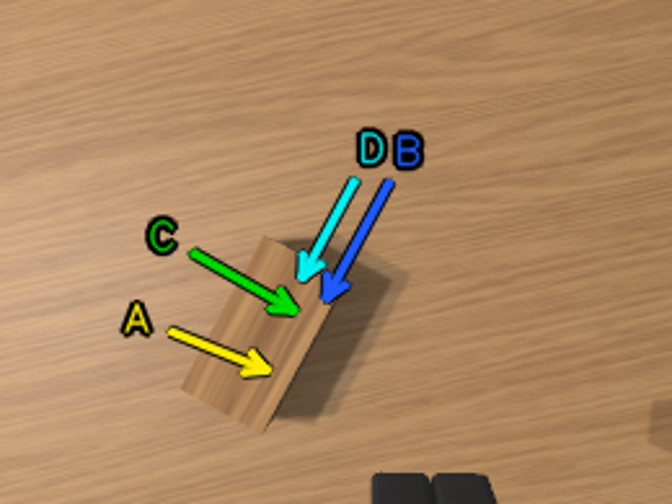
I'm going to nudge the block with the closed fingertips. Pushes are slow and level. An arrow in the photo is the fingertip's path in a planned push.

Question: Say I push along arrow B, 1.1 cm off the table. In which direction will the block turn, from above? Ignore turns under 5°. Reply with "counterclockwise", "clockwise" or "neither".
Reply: clockwise
